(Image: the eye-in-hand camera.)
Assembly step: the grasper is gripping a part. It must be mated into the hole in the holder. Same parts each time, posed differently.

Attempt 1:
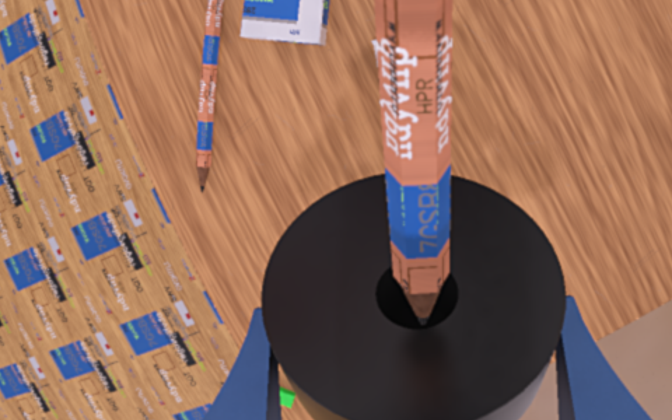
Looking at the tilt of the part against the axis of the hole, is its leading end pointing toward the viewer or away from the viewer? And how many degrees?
8° toward
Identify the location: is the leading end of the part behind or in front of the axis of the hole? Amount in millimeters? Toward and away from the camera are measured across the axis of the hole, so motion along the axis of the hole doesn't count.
7.7 mm in front
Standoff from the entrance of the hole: 0.2 mm

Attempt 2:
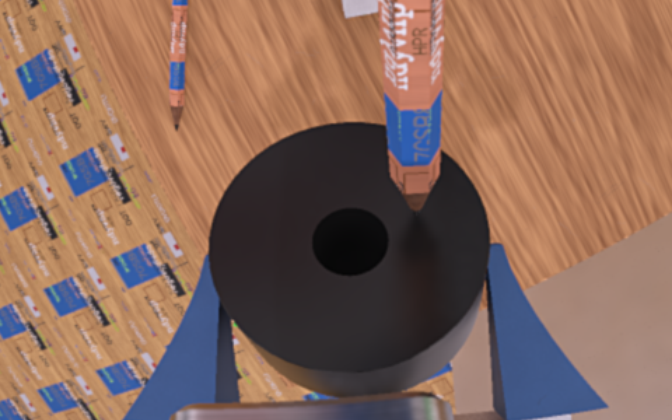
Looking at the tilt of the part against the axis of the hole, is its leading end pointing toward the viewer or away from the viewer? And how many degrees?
1° toward
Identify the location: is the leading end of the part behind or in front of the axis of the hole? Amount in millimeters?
5.4 mm behind
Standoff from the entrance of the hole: 0.2 mm

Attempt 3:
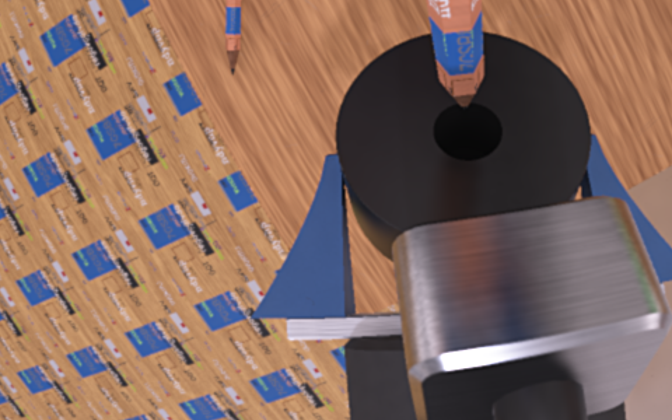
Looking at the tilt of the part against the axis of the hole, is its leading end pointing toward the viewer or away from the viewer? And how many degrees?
11° away
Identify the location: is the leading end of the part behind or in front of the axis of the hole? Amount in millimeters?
5.7 mm behind
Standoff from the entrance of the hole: 2.6 mm

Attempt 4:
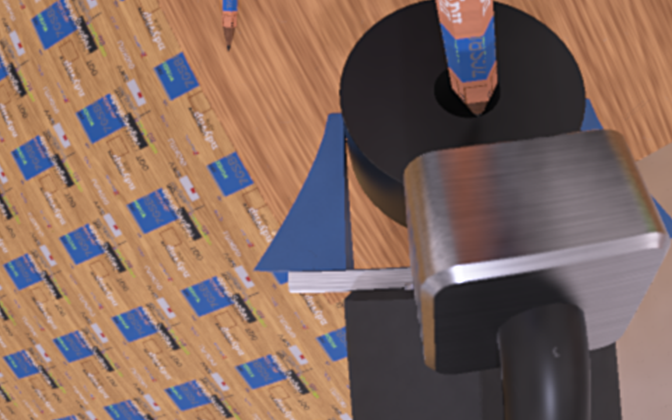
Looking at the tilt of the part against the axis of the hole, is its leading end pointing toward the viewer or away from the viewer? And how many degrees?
9° away
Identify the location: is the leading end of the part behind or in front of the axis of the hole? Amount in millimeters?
8.7 mm in front
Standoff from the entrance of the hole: 1.2 mm

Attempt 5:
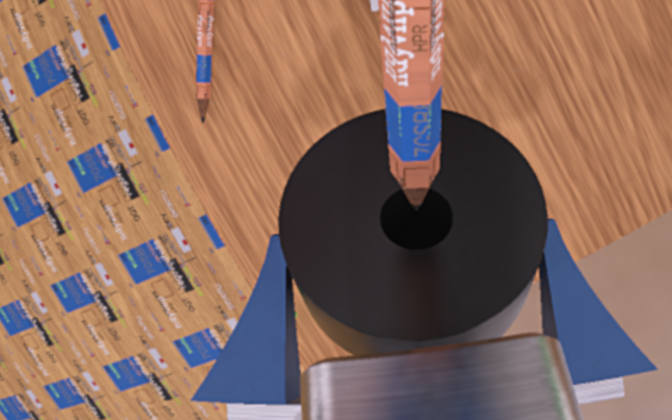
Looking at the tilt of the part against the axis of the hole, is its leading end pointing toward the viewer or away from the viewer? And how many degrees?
0°
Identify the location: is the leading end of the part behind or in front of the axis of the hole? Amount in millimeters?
0.0 mm
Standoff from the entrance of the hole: 5.0 mm
